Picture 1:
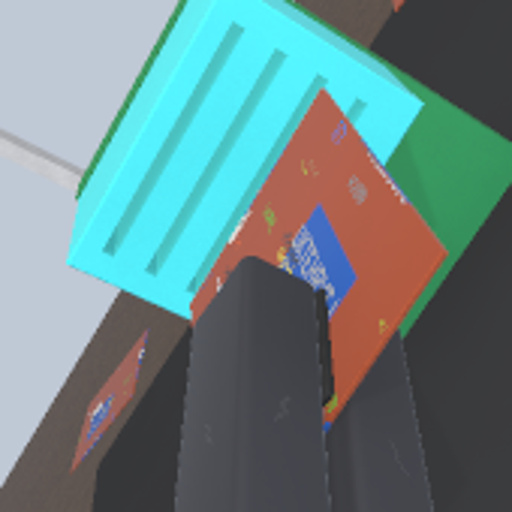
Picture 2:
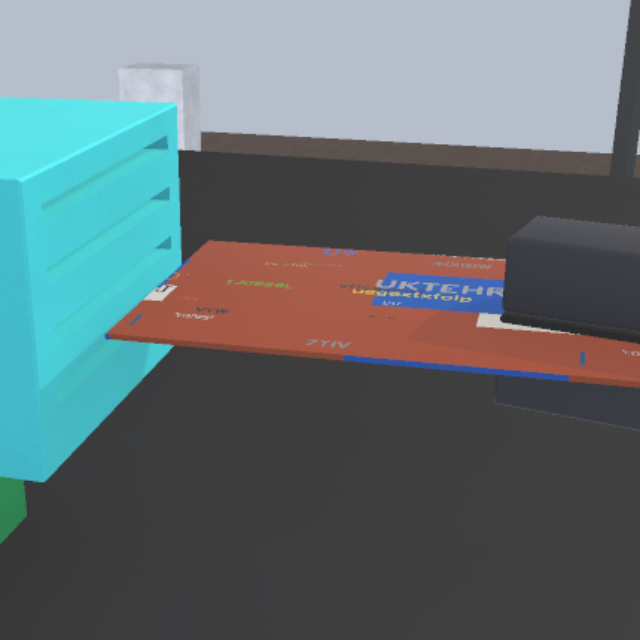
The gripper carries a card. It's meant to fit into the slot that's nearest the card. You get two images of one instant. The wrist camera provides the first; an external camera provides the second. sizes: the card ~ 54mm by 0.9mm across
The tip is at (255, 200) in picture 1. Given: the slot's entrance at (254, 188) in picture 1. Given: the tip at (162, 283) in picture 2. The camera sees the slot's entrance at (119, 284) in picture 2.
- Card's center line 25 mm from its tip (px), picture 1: (269, 245)
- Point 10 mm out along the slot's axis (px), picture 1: (259, 204)
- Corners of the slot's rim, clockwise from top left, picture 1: (317, 73), (328, 80), (196, 295), (185, 290)
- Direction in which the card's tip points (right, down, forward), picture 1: [-0.23, -0.43, 0.87]
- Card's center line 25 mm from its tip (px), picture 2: (301, 294)
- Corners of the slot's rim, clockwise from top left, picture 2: (51, 329), (170, 235), (171, 249), (53, 346)
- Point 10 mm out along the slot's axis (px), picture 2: (172, 288)
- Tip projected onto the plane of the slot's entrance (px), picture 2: (118, 280)
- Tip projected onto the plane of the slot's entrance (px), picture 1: (251, 187)

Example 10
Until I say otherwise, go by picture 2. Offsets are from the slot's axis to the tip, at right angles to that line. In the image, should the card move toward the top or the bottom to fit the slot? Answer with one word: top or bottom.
bottom

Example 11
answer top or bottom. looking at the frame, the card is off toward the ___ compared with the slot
top

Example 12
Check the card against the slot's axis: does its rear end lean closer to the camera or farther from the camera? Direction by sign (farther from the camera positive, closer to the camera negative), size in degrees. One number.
0

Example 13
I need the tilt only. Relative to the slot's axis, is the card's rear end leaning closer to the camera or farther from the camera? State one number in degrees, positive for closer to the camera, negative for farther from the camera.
0

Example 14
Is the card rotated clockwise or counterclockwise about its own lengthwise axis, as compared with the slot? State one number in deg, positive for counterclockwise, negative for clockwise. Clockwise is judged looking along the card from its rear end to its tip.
0

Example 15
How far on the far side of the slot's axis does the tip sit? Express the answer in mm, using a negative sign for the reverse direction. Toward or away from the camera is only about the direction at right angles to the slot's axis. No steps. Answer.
-0.2

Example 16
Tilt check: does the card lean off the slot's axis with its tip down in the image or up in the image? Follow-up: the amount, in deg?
0°
